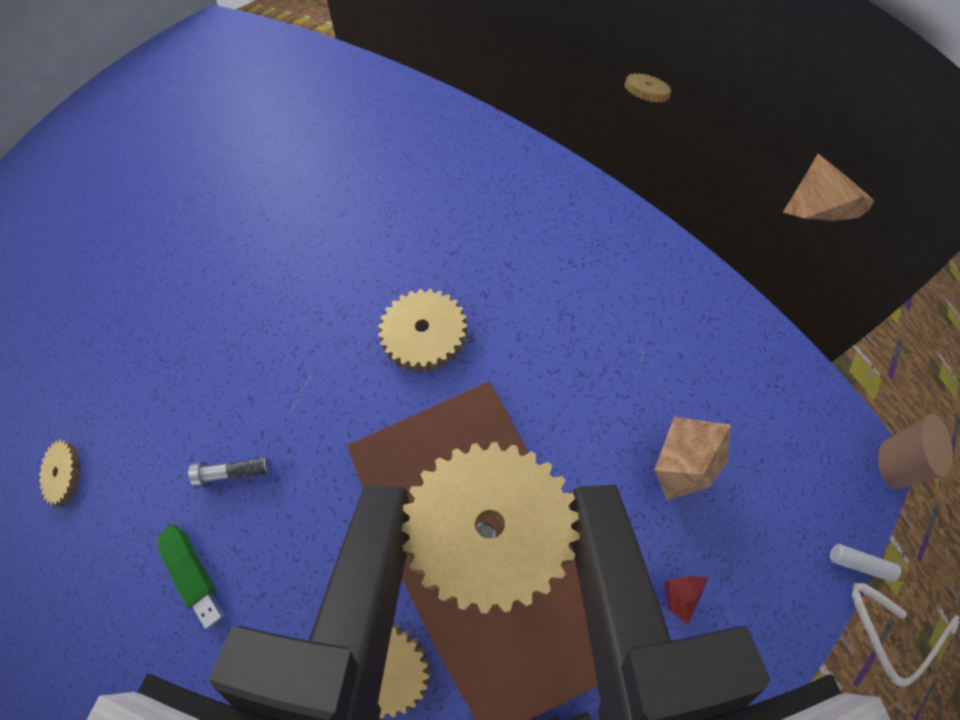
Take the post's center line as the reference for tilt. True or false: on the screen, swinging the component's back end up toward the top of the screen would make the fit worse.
True
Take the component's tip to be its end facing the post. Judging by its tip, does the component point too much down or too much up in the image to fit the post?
down
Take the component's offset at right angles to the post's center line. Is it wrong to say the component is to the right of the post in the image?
No
